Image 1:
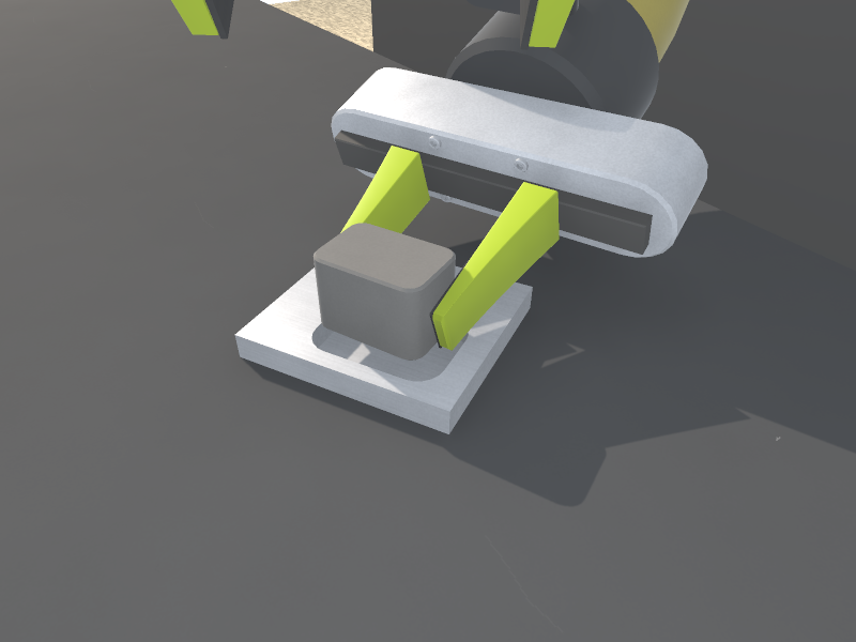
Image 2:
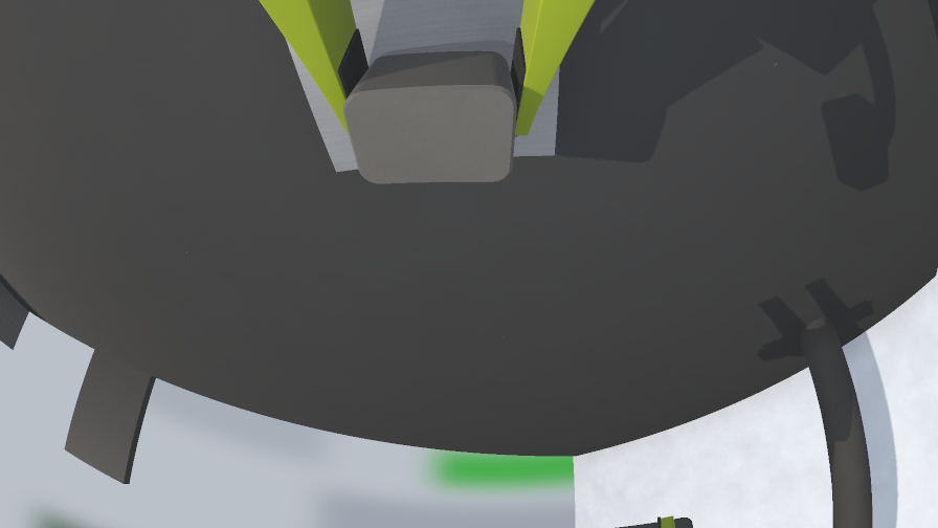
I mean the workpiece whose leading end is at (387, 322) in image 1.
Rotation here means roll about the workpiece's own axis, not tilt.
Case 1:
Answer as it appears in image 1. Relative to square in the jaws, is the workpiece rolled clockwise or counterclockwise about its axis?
counterclockwise

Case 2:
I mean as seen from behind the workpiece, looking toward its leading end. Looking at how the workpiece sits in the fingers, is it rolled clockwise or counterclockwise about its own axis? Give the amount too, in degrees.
counterclockwise, 3°

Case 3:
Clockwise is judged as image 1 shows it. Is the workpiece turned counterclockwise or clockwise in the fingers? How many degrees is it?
counterclockwise, 3°

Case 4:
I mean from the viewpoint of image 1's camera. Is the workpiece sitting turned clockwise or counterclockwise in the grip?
counterclockwise
